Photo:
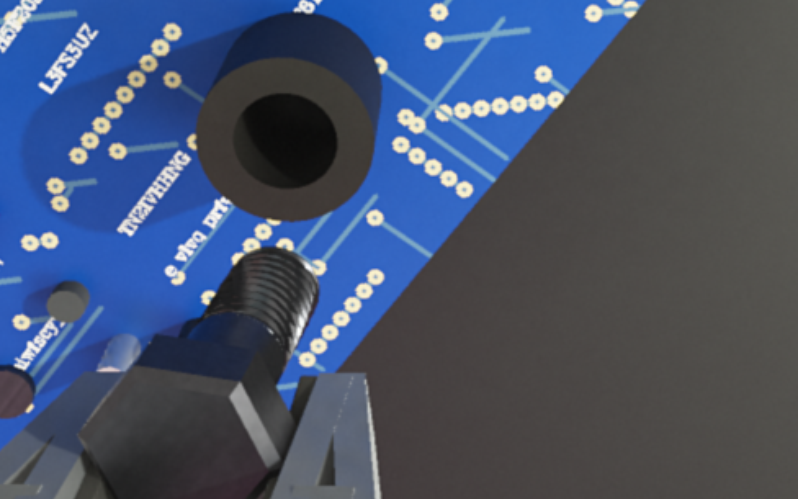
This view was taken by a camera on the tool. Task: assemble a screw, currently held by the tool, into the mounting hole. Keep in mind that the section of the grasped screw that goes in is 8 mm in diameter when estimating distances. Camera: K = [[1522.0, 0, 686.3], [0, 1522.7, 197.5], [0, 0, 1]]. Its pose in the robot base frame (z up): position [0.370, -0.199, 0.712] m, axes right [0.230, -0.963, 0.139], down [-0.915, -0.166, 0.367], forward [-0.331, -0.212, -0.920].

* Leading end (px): (275, 285)
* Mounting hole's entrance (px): (285, 141)
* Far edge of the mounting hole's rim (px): (272, 187)
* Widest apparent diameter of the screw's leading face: 91 px
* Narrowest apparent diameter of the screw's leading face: 78 px
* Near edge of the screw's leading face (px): (286, 247)
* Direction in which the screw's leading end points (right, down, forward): [-0.01, -0.37, 0.93]
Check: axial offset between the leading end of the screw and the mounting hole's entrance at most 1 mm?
No
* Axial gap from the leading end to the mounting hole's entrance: 15 mm
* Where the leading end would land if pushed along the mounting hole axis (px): (292, 219)
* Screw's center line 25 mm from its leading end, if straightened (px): (237, 433)
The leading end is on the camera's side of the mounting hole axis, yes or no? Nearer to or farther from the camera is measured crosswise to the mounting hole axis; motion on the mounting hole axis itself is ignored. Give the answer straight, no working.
No
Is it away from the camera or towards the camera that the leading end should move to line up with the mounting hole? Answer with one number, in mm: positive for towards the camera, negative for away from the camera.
7
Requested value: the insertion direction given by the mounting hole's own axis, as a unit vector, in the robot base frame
[0.00, 0.00, -1.00]
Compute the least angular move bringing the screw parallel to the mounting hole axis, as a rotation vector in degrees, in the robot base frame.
[7, 2, 0]
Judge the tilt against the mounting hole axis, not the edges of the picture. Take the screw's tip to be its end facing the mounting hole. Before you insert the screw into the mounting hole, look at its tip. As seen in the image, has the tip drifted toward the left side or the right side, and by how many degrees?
The right side, 7 degrees
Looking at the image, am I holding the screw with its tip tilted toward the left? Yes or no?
No
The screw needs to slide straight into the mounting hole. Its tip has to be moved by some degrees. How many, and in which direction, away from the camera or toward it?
3 degrees, away from the camera.
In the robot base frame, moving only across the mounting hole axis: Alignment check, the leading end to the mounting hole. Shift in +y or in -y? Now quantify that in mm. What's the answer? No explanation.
+y, 2 mm
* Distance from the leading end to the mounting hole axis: 8 mm
